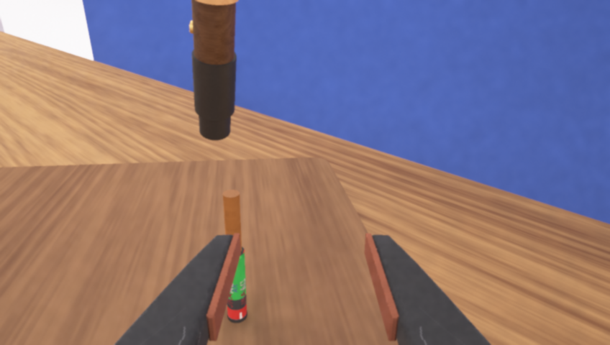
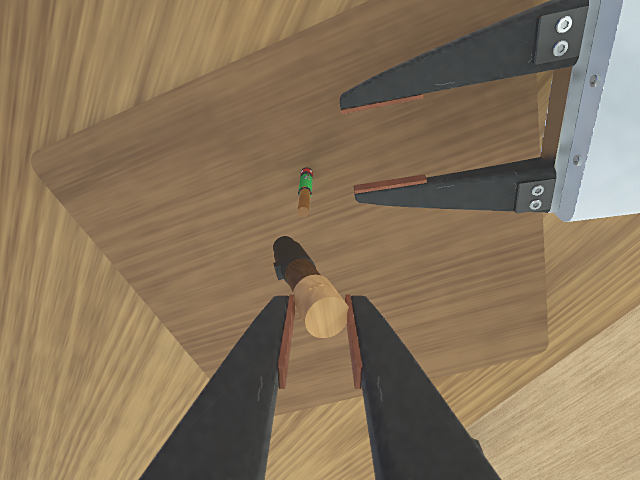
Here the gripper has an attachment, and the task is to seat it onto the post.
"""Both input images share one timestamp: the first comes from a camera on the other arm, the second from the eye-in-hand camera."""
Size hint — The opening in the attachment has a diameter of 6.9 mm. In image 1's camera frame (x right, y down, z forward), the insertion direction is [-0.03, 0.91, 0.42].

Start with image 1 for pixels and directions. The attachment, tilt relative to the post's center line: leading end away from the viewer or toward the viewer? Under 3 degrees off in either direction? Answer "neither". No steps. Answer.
Away
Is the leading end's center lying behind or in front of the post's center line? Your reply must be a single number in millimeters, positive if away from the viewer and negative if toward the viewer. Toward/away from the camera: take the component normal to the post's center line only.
12
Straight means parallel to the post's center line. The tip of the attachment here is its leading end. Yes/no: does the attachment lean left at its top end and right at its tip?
no
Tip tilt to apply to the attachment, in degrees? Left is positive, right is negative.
-2.8°
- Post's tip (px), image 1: (231, 193)
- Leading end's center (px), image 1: (215, 131)
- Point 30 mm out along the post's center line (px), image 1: (227, 121)
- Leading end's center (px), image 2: (284, 246)
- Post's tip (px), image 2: (303, 212)
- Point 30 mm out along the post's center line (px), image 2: (300, 239)
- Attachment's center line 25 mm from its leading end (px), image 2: (295, 265)
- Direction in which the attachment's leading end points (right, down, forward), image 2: [-0.30, -0.32, 0.90]
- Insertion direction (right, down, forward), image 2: [0.00, -0.51, 0.86]
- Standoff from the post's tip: 22 mm
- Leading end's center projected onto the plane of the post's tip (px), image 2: (287, 226)
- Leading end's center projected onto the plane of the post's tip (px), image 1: (218, 180)
